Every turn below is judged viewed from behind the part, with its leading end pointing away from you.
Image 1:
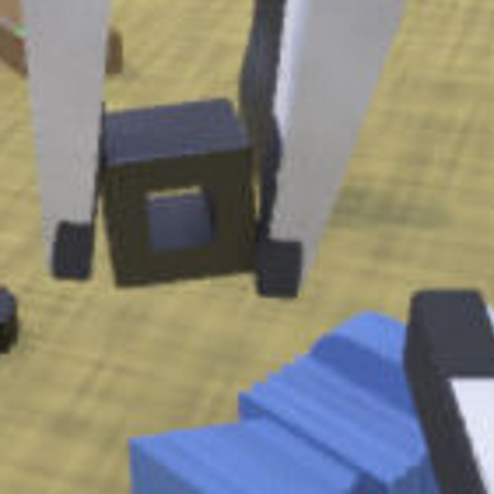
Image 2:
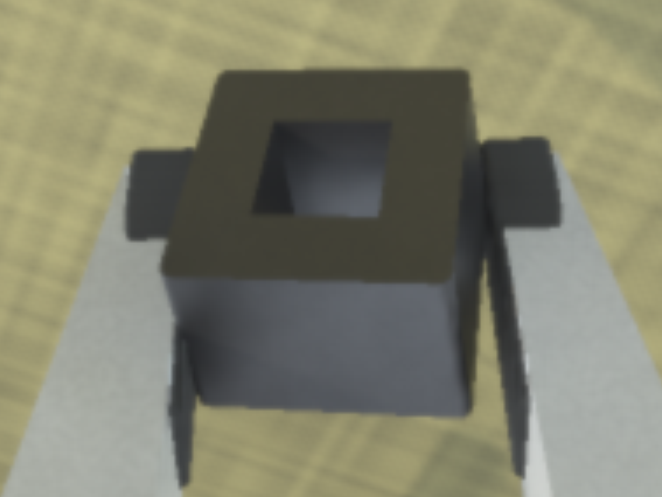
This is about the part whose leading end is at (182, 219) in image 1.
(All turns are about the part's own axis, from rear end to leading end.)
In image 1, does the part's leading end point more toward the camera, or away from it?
Toward
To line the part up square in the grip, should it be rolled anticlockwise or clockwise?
Anticlockwise
